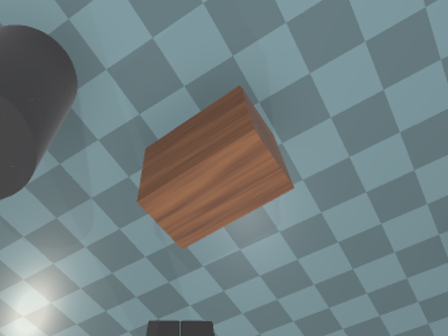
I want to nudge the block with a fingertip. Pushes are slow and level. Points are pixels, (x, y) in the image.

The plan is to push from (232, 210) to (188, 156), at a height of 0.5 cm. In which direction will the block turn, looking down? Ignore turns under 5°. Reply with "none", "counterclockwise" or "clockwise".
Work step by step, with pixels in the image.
In the image, it goes mostly up.
The center of mass is at (211, 166). Projected to the push's height, it's at (209, 145).
The push's line passes left of the center of mass.
Pushing up, left of the center of mass, turns it clockwise.
Answer: clockwise
